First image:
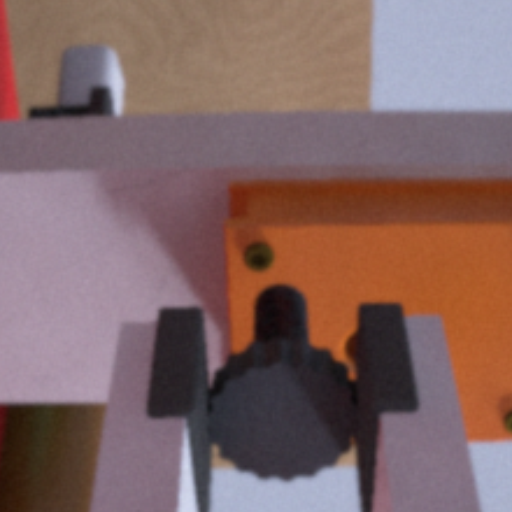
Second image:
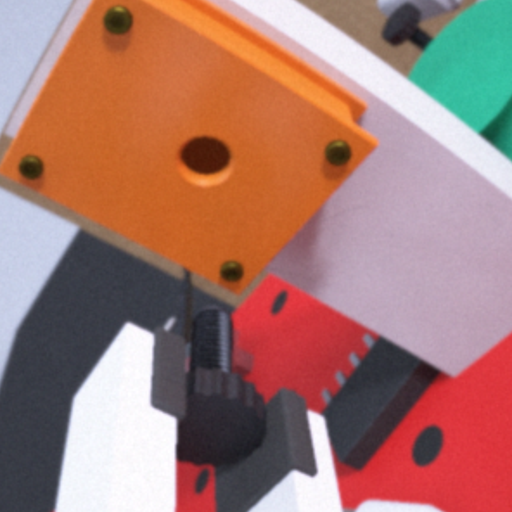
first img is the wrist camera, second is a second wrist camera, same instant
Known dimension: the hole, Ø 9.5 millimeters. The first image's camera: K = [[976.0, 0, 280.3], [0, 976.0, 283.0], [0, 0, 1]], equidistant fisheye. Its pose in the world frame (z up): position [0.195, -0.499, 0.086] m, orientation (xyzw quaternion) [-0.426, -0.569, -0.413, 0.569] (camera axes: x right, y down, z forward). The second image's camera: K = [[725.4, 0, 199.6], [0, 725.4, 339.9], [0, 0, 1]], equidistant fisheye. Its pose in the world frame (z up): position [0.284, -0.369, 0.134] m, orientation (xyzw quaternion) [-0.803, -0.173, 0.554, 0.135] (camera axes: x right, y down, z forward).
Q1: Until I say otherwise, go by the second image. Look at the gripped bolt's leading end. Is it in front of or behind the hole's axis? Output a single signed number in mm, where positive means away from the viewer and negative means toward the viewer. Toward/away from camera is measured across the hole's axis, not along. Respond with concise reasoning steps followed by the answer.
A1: The second image: tip at [212, 320], hole at [205, 161]
The first image: tip at [280, 305], hole at [371, 350]
Let g be the gap along the axis, d the offset away from the second image's camera, and s the offset to the right in the second image
s ≈ 3.4 mm
In the second image it looks 29.8 mm out along the axis: 0.52 g + 0.86 d - 0.02 s = 29.8
In the first image it looks -8.4 mm out along the axis: 0.56 g - 0.77 d + 0.3 s = -8.4
Solving: g = 16.9 mm, d = 24.5 mm
Answer: 24.5
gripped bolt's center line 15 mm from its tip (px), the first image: [281, 366]
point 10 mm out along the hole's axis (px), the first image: [376, 384]
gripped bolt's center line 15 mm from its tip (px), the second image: [210, 377]
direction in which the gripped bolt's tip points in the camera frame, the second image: [0.04, -0.68, 0.73]
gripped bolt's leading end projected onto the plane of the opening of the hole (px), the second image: [215, 264]
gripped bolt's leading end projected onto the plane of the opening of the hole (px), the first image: [280, 250]
